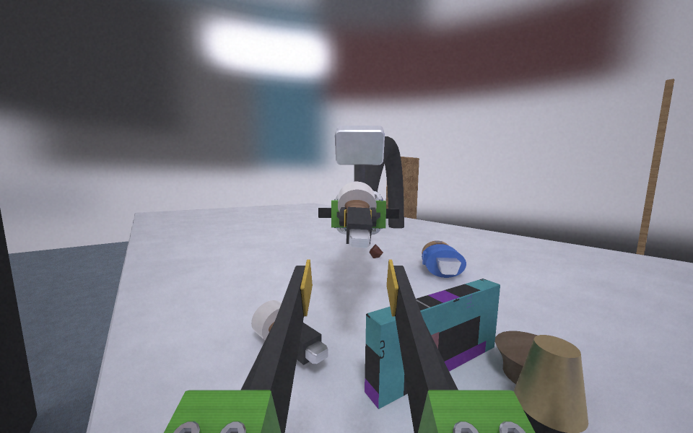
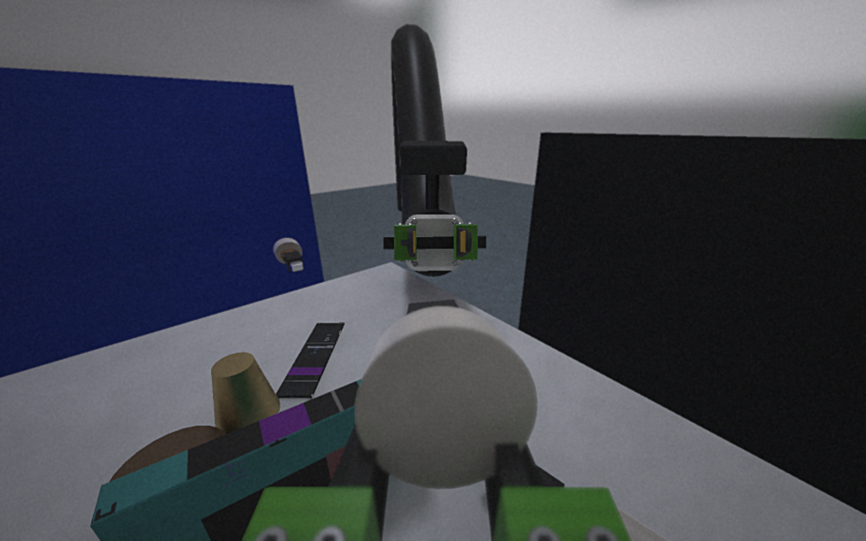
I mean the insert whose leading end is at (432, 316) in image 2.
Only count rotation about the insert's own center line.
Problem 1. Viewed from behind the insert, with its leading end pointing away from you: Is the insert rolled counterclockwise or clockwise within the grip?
counterclockwise
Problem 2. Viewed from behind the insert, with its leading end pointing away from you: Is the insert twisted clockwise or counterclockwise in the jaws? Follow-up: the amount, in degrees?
counterclockwise, 5 deg
